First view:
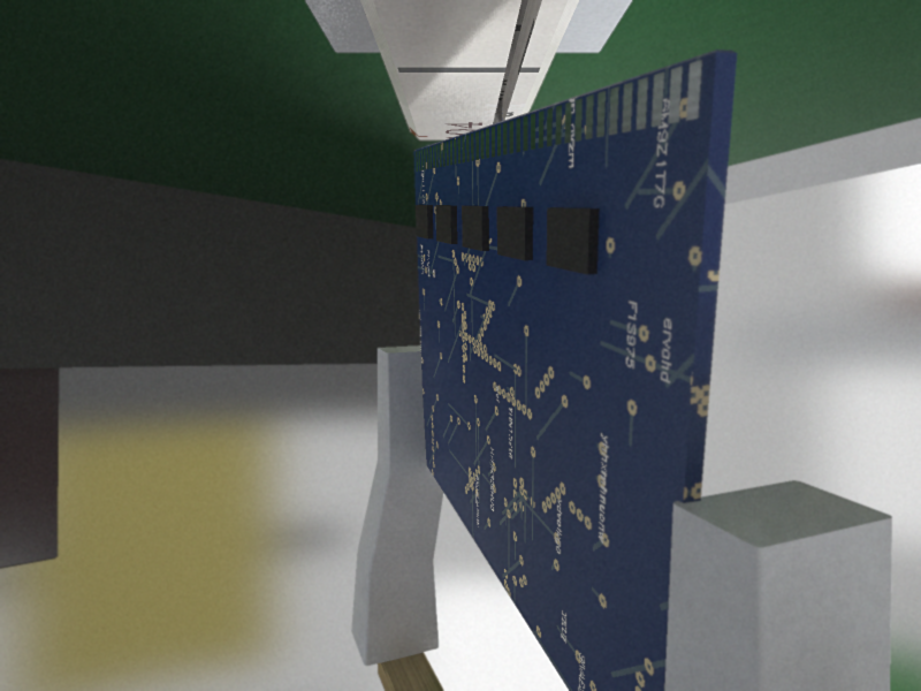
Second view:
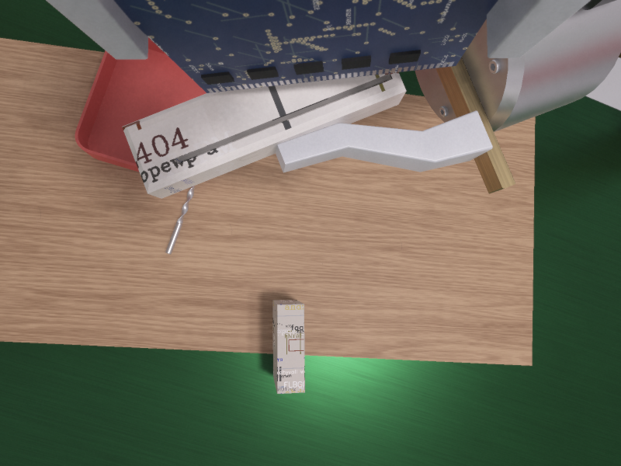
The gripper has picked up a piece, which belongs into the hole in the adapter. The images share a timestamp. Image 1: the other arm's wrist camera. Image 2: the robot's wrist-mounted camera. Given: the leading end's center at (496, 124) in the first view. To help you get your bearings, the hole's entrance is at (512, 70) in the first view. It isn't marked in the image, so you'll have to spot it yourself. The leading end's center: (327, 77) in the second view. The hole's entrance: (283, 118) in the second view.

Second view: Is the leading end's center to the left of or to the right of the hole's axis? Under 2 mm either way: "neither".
Right
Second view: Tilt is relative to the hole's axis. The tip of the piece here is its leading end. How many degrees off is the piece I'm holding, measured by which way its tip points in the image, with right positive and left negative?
5°
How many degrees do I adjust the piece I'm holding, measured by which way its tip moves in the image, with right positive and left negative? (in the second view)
-5°
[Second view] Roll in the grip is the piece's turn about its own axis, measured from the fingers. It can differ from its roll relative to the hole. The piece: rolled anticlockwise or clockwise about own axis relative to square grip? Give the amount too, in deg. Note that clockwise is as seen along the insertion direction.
Anticlockwise, 4°
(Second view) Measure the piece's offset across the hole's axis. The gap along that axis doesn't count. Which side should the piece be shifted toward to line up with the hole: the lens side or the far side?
the lens side
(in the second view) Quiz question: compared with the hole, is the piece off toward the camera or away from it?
Away from it
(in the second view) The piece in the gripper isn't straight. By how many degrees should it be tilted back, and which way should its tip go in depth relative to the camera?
3°, tip toward the camera
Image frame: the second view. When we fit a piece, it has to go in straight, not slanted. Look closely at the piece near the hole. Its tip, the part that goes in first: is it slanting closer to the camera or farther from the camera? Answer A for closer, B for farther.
B
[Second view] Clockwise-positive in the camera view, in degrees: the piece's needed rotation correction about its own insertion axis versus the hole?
-18°
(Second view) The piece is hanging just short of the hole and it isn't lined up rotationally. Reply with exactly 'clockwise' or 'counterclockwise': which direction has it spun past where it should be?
clockwise
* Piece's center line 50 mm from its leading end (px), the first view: (497, 488)
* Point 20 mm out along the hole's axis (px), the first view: (511, 204)
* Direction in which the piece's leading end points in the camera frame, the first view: [-0.02, -0.97, -0.24]
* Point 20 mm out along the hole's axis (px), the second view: (279, 97)
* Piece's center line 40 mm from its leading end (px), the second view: (318, 14)
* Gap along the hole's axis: 11.7 mm
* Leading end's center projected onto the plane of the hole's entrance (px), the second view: (326, 91)
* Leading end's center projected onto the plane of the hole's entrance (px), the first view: (497, 25)
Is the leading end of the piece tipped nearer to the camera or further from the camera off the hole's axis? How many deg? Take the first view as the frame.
Nearer, 6°
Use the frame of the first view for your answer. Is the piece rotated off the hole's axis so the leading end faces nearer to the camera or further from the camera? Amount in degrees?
Nearer, 6°
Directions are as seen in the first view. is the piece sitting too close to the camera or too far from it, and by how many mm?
too close to the camera, 17.9 mm
